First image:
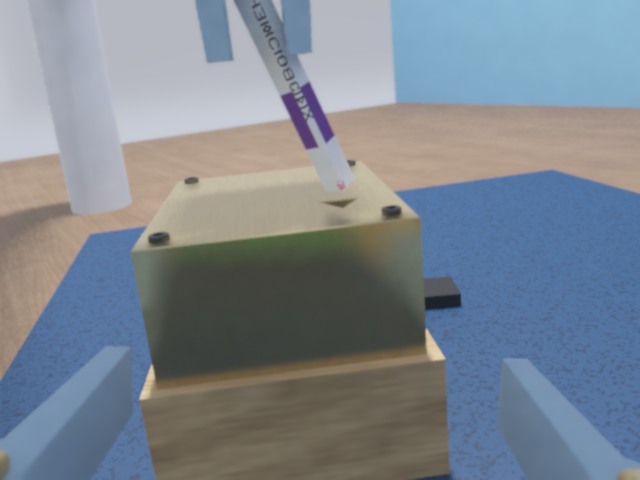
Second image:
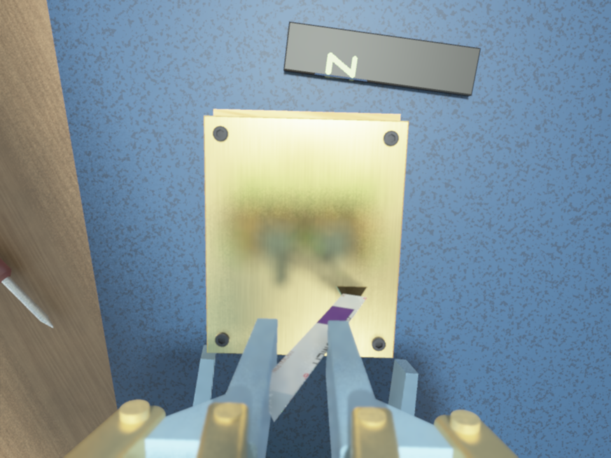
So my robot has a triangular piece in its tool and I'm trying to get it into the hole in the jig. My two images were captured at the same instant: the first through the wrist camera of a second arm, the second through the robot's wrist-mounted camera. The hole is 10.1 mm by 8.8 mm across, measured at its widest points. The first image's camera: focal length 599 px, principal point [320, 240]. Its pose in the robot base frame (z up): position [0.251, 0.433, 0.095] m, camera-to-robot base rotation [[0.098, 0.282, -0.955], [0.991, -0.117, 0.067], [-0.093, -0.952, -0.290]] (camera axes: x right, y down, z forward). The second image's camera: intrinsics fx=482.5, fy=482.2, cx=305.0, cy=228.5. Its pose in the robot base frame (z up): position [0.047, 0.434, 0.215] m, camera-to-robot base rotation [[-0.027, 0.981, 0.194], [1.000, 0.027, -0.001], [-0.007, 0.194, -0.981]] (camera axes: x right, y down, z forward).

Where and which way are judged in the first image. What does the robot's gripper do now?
Tilt the triangular piece's tail end 20° right and 3° away from the camera, pivoting on its tip. Shift the triangular piece 0.8 mm left and 0.8 mm away from the camera. Then push it straight in.
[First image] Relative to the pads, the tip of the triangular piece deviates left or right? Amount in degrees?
20° right
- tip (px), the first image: [341, 186]
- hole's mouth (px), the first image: [339, 202]
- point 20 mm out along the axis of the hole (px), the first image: [333, 124]
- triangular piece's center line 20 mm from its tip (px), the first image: [307, 115]
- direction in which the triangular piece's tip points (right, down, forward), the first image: [0.43, 0.85, 0.30]
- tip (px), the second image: [354, 302]
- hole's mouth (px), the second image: [351, 295]
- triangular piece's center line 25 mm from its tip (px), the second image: [331, 330]
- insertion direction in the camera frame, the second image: [0.01, -0.19, 0.98]
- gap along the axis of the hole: 4.3 mm
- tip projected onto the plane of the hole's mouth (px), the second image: [353, 298]
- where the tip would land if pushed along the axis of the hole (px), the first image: [342, 202]
